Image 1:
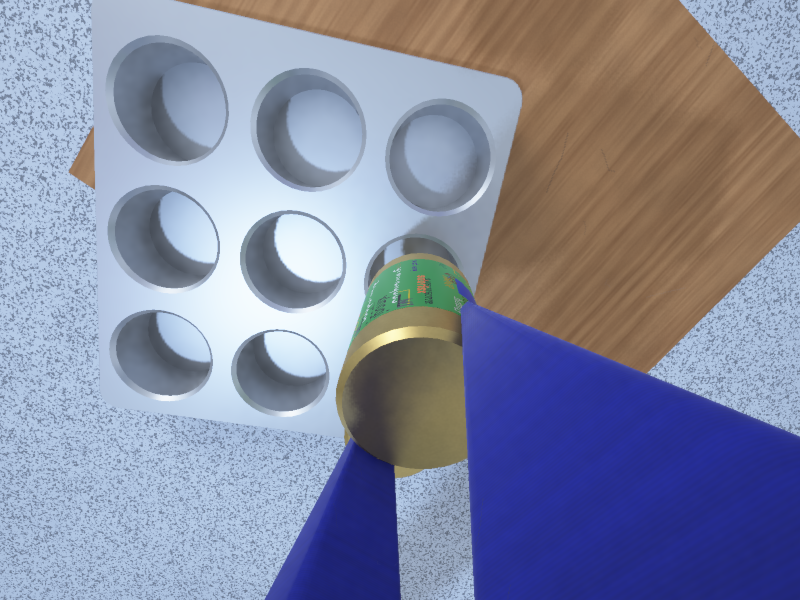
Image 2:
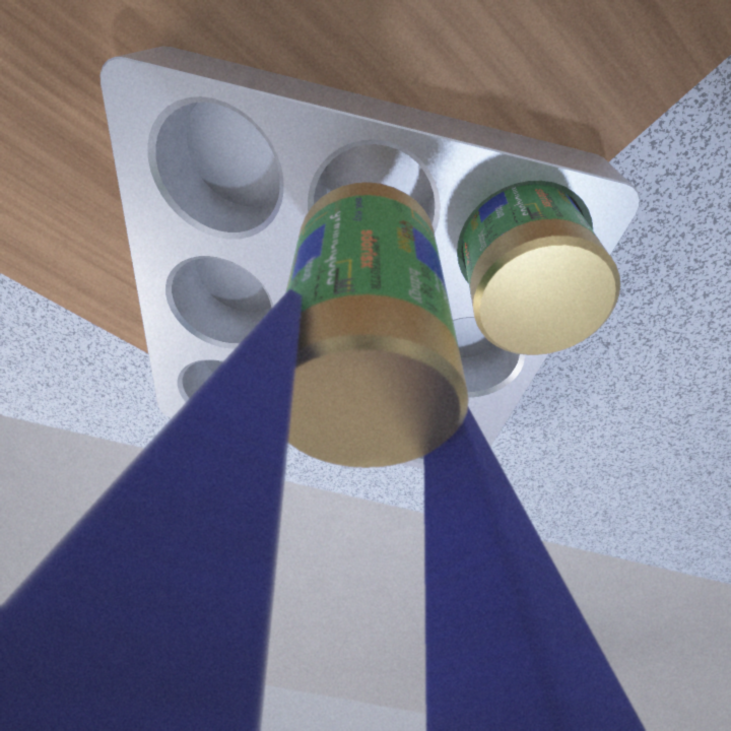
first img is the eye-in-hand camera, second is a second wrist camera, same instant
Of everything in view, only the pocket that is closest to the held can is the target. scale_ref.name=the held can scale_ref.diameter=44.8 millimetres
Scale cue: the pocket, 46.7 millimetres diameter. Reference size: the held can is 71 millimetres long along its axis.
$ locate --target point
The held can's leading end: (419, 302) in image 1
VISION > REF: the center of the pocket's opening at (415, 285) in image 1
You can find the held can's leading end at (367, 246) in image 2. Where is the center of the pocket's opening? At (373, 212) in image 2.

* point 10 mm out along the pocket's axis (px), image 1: (416, 290)
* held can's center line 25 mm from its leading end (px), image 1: (419, 328)
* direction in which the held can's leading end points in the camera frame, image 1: [0.03, -0.37, 0.93]
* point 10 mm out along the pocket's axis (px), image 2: (370, 222)
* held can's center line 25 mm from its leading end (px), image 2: (366, 291)
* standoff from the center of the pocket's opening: 29 mm
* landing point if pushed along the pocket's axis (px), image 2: (374, 213)
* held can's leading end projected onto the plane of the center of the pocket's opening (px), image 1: (414, 285)
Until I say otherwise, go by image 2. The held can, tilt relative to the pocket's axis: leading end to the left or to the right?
left
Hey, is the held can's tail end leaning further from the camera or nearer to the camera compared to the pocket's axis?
further
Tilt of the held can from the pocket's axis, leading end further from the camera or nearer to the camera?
nearer
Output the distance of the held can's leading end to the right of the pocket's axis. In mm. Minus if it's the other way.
0
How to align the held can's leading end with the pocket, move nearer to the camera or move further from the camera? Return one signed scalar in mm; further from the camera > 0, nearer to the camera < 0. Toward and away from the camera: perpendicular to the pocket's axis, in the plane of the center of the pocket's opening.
0
